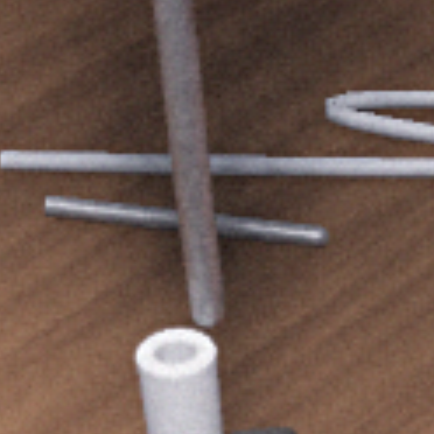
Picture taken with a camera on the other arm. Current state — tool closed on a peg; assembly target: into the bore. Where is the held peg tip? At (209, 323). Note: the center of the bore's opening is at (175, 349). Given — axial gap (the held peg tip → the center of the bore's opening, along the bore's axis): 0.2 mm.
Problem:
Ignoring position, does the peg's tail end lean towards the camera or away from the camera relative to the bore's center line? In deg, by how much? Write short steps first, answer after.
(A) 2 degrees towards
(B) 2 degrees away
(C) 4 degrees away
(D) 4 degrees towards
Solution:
Tip at (209, 323)
30 mm back along its center line: (183, 102)
If it were straight, that would be at (190, 94)
The difference has a component of 7.3 px towards the camera
At about 3.3 px/mm, that's 7.3 / 3.3 = 2.2 mm
Its tail end leans asin(2.2 / 30) = 4° that way, so its tip points away from the camera
So: D
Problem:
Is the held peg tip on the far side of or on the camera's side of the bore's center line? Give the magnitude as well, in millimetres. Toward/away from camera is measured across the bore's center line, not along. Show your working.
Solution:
Tip at (209, 323), bore at (175, 349)
Gap along the axis ≈ 0.2 mm
Pushed straight in, it lands at (209, 324)
Its miss has a component of 21.8 px away from the camera
Scale that way ≈ 4.59 px/mm
Offset = 21.8 / 4.59 = 4.7 mm
So: Far side, 4.7 mm
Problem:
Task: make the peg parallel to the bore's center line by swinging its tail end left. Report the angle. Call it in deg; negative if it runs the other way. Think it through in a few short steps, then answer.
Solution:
Tip at (209, 323)
30 mm back along its center line: (183, 102)
If it were straight, that would be at (190, 94)
The difference has a component of 7.7 px left
At about 9.17 px/mm, that's 7.7 / 9.17 = 0.8 mm
Its tail end leans asin(0.8 / 30) = 2° that way, so its tip points right
So: -2
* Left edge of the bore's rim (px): (153, 352)
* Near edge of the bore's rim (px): (176, 362)
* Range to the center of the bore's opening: 12.8 cm
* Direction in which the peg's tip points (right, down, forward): [0.04, 0.84, 0.54]
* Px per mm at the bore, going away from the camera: 4.7
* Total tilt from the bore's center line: 5 degrees
